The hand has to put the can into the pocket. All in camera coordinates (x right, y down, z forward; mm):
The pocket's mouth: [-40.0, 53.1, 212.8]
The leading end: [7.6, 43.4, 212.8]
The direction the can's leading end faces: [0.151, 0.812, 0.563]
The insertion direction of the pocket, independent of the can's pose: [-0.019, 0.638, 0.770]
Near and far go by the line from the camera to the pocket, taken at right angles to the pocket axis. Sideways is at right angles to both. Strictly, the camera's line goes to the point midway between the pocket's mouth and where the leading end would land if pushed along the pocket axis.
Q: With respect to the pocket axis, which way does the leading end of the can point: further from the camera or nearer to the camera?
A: nearer
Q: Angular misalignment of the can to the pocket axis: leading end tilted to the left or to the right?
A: right
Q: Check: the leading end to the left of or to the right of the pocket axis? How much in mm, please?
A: right, 48.0 mm
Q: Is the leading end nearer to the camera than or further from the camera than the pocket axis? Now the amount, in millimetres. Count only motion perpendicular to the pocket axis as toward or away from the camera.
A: further, 1.4 mm
